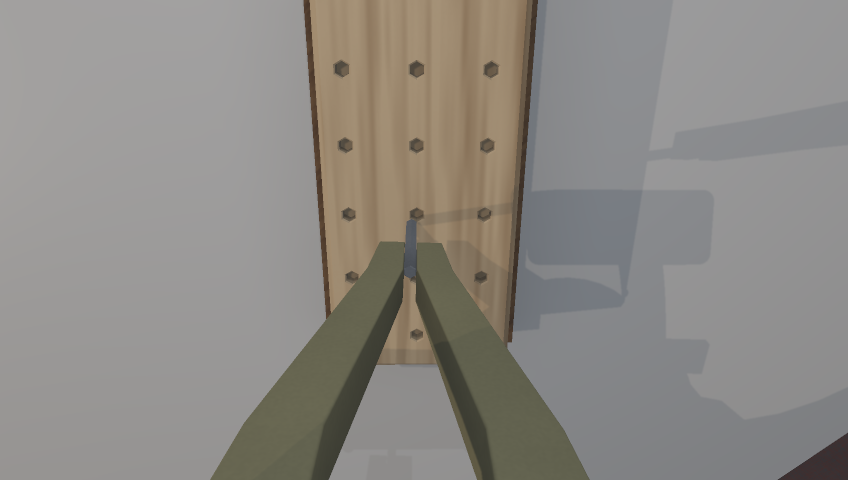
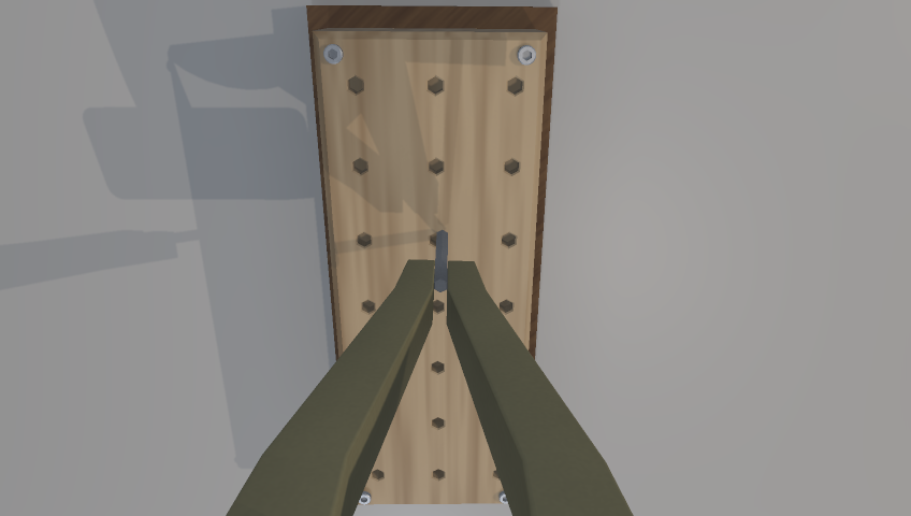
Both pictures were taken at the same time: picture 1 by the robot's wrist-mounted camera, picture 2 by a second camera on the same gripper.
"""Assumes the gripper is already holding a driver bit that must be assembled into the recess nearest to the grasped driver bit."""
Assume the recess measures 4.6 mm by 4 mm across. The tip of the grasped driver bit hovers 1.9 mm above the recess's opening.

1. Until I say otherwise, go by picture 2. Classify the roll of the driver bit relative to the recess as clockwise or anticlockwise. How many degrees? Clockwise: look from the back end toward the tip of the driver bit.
2 degrees clockwise

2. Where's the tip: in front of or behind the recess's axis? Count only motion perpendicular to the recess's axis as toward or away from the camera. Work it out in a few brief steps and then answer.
Picture 2: tip at (442,235), recess at (436,240)
Picture 1: tip at (411,224), recess at (417,215)
Let g be the gap along the axis, d the offset away from picture 2's camera, and s the offset to the right in picture 2
s ≈ 1.6 mm
In picture 2 it looks -1.5 mm out along the axis: 0.36 g + 0.93 d - 0.01 s = -1.5
In picture 1 it looks 2.8 mm out along the axis: 0.35 g - 0.94 d - 0.04 s = 2.8
Solving: g = 1.9 mm, d = -2.3 mm
Answer: In front
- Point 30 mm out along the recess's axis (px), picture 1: (416,254)
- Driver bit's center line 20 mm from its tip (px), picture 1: (410,250)
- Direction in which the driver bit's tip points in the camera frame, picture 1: [-0.01, -0.38, 0.92]
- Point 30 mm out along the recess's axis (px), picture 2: (434,283)
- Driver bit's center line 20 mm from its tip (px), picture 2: (441,262)
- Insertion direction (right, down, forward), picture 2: [-0.01, -0.38, 0.92]
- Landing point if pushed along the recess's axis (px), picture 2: (442,233)
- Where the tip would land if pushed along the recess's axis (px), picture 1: (411,222)
